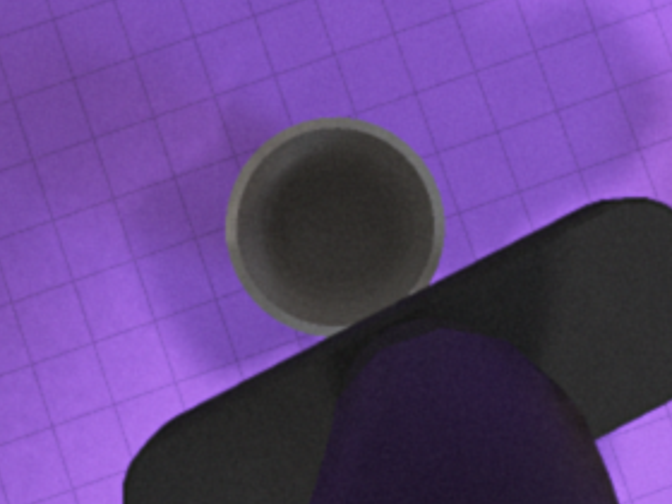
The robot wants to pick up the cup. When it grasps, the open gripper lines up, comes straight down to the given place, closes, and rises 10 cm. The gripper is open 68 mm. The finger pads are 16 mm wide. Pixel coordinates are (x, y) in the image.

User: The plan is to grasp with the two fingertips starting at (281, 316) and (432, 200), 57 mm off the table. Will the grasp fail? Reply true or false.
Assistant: true
